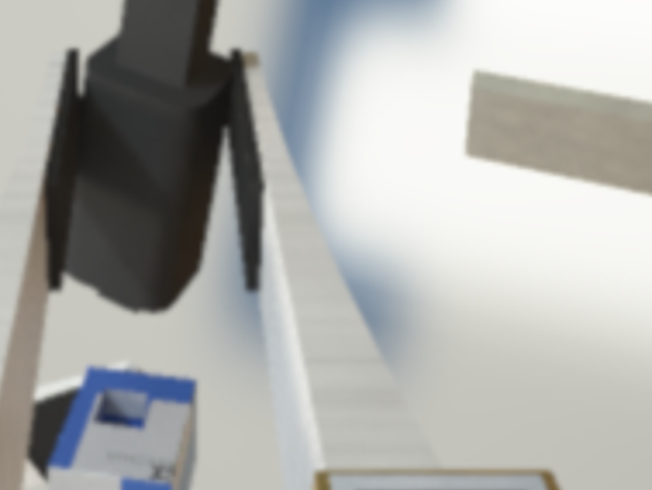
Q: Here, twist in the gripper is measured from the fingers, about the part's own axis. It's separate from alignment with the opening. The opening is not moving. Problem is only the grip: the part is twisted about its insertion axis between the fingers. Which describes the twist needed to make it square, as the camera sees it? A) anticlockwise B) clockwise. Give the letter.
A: A

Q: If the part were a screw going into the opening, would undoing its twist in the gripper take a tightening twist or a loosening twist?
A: It would take a loosening twist of 27 degrees.

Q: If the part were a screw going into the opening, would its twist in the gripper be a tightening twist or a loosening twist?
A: It would be a tightening twist of 27 degrees.

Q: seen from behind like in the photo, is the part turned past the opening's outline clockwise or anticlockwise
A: clockwise

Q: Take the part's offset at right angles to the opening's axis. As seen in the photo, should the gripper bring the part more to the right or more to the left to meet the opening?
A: It should bring it more to the left.

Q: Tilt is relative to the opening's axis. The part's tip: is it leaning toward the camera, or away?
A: away

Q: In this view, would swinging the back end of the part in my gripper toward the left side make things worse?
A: No

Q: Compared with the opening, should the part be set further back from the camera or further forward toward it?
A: Further forward

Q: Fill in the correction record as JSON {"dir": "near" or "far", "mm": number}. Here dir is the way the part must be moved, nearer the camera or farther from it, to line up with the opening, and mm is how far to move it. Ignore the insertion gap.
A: {"dir": "near", "mm": 6.6}
